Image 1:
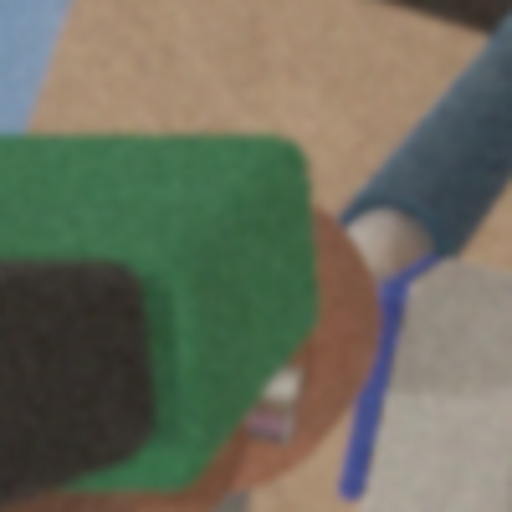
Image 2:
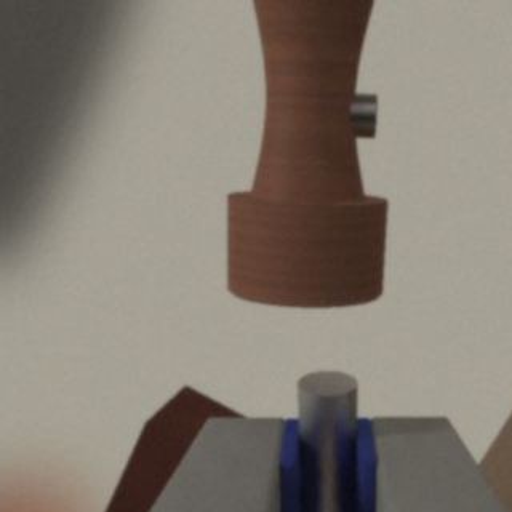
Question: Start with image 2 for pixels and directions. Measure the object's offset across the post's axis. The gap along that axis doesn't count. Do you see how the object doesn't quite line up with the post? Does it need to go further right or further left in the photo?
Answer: It needs to go further right.
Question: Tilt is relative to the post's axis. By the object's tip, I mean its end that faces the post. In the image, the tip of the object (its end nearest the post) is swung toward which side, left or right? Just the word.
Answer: left
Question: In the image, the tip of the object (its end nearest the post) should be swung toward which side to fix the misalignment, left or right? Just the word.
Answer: right
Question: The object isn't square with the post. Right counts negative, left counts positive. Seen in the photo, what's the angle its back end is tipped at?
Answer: -2°
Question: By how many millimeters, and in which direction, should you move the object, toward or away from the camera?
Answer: 5.8 mm toward the camera
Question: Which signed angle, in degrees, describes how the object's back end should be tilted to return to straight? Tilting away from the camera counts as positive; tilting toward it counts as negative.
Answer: -7°
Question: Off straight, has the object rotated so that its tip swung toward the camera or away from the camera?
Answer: Toward the camera
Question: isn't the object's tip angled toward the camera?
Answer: yes
